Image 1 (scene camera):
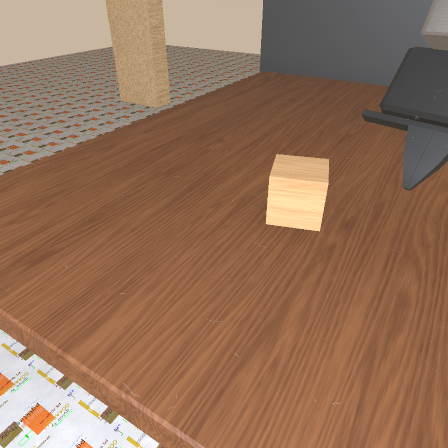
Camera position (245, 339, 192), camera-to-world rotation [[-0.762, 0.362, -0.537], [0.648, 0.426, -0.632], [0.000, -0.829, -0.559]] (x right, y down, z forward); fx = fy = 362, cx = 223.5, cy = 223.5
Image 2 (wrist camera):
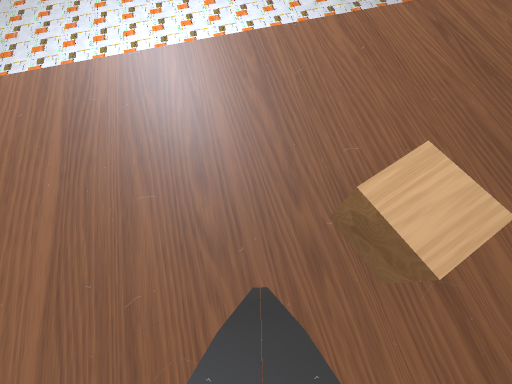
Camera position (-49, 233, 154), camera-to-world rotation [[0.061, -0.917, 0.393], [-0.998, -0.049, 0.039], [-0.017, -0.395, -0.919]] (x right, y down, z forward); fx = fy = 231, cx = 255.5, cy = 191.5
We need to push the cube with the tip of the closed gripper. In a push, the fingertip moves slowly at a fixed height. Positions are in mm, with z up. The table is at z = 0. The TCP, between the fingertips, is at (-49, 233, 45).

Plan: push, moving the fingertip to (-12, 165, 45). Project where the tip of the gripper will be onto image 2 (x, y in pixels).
(404, 216)

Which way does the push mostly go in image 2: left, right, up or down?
right

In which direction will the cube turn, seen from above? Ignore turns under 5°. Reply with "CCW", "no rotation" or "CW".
no rotation

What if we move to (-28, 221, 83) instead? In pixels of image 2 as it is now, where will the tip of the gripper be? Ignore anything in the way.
(301, 221)
